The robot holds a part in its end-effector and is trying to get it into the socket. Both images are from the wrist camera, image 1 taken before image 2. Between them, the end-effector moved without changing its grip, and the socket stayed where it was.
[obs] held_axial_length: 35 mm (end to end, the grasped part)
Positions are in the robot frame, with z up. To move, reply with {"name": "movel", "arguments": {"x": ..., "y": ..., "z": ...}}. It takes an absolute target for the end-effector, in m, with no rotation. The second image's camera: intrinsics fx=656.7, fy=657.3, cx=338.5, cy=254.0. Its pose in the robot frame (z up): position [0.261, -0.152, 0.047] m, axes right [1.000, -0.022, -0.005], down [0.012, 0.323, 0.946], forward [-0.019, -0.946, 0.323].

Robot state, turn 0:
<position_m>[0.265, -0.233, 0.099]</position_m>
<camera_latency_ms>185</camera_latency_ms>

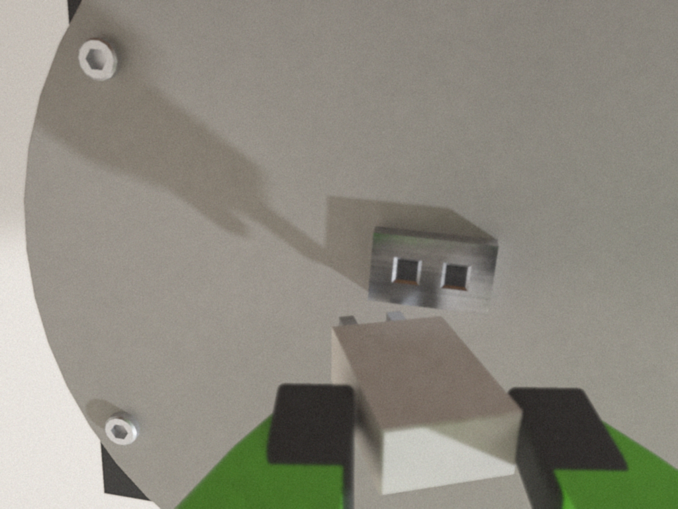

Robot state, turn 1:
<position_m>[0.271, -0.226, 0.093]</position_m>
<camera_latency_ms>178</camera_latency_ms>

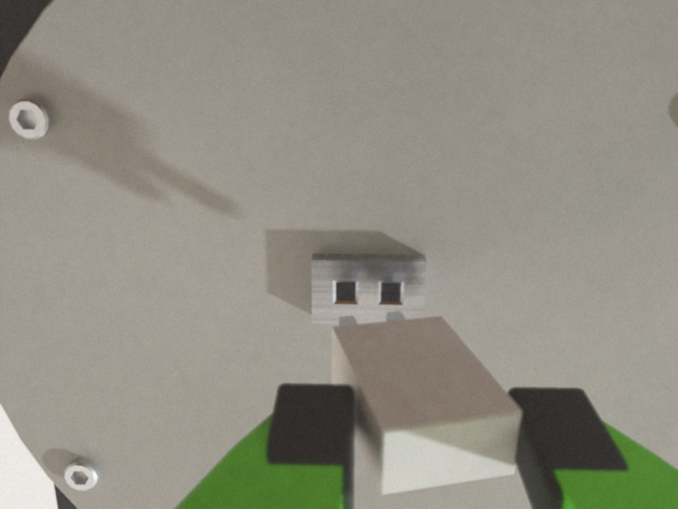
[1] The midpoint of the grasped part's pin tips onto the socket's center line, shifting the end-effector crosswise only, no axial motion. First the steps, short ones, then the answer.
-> Now at [0.271, -0.226, 0.093]
Move by [0.000, 0.000, -0.001]
x: 0.271 + 0.000 = 0.271
y: -0.226 + 0.000 = -0.226
z: 0.093 - 0.001 = 0.092
Answer: {"name": "movel", "arguments": {"x": 0.271, "y": -0.226, "z": 0.092}}

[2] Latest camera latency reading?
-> 178 ms

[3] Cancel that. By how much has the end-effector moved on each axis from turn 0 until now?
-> [0.006, 0.007, -0.006]
